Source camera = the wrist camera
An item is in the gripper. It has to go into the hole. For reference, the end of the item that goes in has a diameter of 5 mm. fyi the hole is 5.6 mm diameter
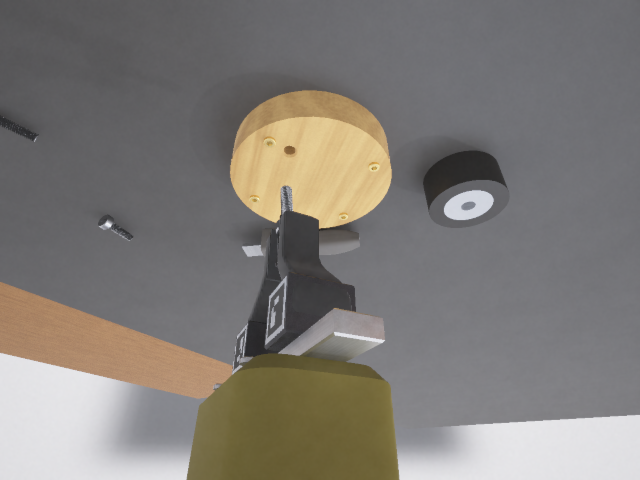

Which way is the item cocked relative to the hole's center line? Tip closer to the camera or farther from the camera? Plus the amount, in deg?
farther, 1°

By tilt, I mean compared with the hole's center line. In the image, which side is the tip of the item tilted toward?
Left
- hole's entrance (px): x=289, y=151
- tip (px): x=286, y=189
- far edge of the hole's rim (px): x=289, y=156
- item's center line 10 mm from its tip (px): x=286, y=207
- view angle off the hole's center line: 43°
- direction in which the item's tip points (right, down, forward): [-0.08, -0.83, 0.55]
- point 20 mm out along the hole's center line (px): x=287, y=184
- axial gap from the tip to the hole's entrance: 23.9 mm
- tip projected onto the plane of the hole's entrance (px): x=288, y=149
